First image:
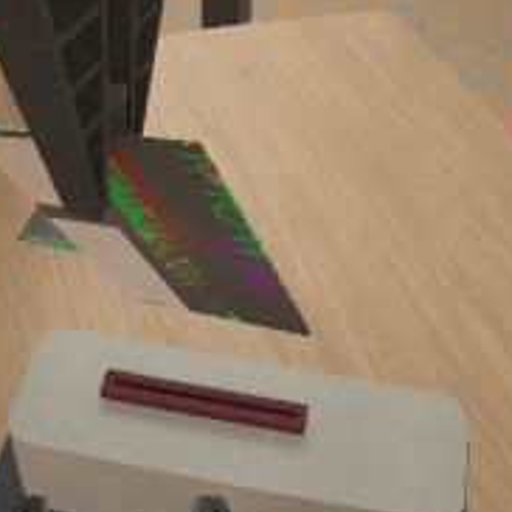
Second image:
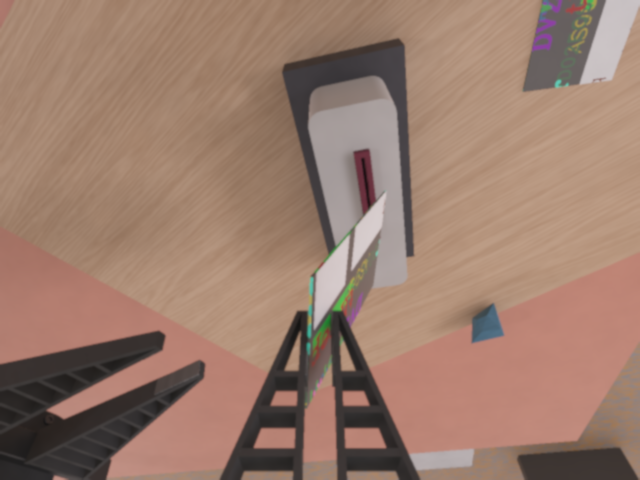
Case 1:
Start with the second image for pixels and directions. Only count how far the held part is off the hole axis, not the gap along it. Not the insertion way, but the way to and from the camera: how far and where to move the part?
1.5 mm closer to the camera

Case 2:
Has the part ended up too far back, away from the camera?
Yes

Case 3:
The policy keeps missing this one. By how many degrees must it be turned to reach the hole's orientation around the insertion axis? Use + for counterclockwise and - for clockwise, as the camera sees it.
12°

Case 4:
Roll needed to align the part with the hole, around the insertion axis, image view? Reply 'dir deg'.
ccw 12

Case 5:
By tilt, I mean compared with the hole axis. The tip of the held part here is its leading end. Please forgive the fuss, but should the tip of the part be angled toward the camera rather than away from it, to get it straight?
Yes

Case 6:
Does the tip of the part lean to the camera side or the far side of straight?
It leans to the far side, by 20°.

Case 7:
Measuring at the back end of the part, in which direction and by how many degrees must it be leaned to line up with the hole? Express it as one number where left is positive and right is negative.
-19°

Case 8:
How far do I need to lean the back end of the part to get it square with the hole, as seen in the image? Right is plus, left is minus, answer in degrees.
19°

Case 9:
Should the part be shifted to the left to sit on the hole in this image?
Yes

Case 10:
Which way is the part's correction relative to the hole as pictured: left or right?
Left
